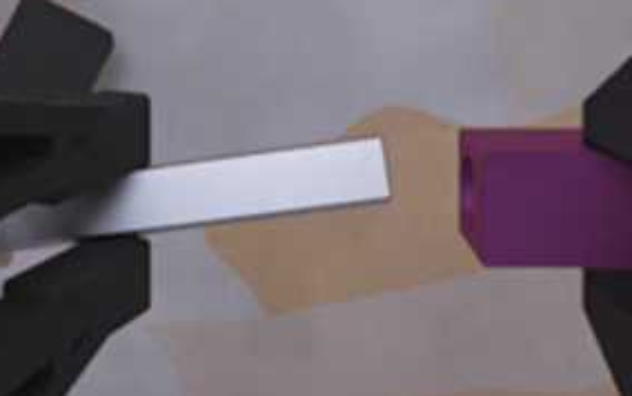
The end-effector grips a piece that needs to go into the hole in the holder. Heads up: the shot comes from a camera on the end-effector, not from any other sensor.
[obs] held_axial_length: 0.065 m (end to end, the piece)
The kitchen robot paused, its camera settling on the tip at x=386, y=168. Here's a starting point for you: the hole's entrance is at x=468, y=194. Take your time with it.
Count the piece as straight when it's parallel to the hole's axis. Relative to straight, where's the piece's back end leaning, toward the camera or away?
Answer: It's leaning away from the camera.
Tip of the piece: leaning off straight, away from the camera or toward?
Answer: Toward
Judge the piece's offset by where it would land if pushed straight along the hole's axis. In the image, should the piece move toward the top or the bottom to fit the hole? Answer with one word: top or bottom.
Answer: bottom
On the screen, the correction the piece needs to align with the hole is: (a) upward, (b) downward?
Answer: (b) downward
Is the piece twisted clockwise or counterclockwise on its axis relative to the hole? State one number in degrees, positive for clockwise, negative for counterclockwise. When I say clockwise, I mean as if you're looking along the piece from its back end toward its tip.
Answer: -17
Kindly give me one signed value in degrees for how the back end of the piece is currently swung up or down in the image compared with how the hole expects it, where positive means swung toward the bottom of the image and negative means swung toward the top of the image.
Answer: +8°
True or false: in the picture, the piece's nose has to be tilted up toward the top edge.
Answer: False
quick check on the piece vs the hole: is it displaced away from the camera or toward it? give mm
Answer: toward the camera, 3 mm
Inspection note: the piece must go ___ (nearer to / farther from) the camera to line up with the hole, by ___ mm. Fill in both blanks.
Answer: Farther from, 3 mm
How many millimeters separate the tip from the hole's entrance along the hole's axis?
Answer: 10 mm
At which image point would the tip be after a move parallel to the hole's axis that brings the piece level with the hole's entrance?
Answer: x=472, y=168
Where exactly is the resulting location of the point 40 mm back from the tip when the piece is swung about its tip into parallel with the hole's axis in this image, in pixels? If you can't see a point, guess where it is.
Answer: x=30, y=165
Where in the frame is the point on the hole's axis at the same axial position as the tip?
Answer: x=383, y=193
